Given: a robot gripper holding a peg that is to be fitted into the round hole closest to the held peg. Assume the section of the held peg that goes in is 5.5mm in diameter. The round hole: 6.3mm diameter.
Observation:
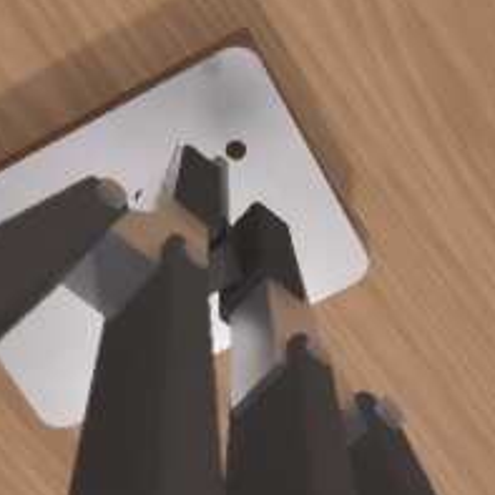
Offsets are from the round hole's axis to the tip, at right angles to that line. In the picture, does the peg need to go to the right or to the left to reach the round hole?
It needs to go to the right.
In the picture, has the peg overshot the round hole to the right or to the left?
It has overshot to the left.
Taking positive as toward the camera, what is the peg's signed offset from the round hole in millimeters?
+1.7 mm
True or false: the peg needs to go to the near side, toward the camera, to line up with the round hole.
False
